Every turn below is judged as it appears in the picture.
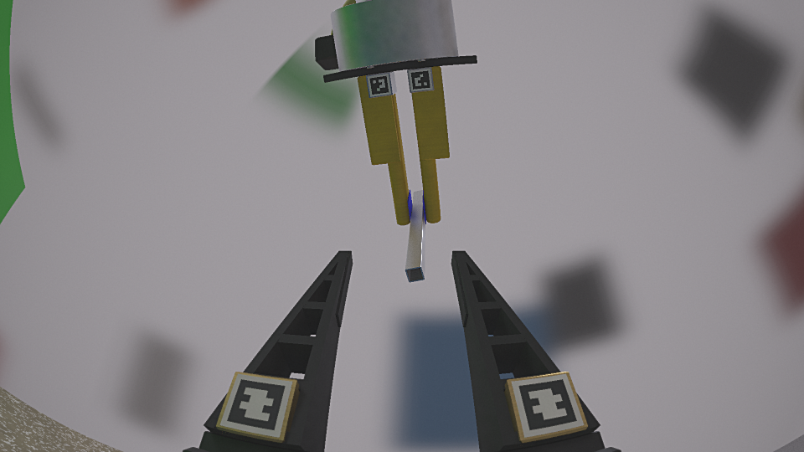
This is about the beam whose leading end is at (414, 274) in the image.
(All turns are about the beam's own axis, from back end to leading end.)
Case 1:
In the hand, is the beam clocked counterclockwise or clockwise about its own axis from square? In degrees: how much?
counterclockwise, 8°
